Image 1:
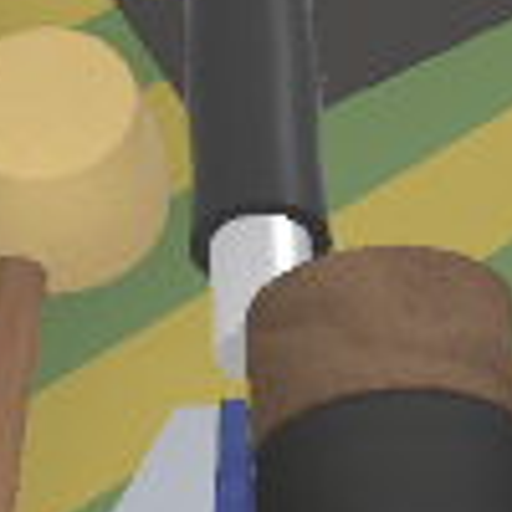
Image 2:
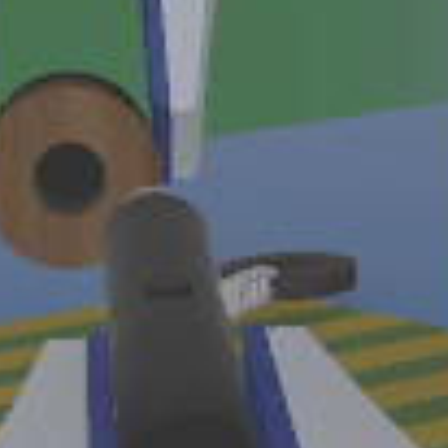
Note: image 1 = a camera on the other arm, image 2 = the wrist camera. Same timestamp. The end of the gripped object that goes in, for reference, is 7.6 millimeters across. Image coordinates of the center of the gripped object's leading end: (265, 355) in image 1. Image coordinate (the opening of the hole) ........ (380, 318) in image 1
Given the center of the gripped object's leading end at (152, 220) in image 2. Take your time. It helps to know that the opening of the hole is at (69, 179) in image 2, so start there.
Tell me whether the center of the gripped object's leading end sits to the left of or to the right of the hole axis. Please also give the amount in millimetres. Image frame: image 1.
left, 8 mm

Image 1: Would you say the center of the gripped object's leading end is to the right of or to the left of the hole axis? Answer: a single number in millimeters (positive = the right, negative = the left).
-8

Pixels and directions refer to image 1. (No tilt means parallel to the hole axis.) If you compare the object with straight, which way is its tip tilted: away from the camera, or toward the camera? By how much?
Toward the camera, 6 degrees

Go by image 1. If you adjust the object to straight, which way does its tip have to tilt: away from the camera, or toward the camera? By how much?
Away from the camera, 6 degrees

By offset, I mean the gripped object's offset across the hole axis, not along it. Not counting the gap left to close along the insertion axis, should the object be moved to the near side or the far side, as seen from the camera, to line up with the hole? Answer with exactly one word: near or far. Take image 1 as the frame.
near

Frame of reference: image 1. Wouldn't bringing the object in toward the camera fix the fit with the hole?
Yes
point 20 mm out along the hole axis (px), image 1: (360, 90)
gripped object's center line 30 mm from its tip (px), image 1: (250, 50)
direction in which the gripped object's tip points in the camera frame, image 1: [0.03, 0.78, -0.63]
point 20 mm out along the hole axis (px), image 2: (69, 204)
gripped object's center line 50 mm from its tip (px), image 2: (172, 362)
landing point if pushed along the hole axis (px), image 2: (152, 220)
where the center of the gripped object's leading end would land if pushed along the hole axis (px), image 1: (265, 360)

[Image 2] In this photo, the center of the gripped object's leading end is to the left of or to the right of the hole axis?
right

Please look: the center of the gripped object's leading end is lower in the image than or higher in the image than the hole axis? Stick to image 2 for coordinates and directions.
lower
